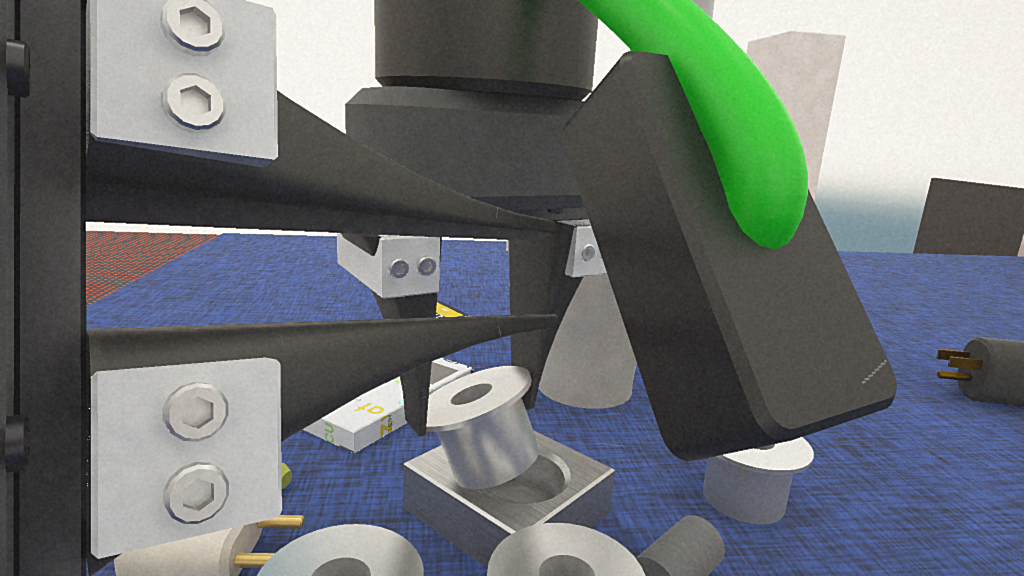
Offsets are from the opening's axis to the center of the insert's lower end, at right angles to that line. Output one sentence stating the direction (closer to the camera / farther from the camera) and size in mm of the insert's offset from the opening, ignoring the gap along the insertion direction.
The insert is 6 mm closer to the camera.
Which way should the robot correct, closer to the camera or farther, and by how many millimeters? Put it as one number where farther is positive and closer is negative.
+6 mm
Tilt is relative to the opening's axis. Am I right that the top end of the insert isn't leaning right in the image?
Yes
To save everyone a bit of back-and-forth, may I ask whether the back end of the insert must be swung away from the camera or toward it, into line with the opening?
Toward
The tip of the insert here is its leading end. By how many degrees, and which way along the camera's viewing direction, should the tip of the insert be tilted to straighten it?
3° away from the camera
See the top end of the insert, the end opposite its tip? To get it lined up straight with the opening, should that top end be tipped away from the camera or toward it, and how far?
Toward the camera, 3 degrees.
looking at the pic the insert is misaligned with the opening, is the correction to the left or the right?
to the right
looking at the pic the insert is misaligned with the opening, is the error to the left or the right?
to the left
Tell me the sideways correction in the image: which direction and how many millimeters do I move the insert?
Right, 8 mm
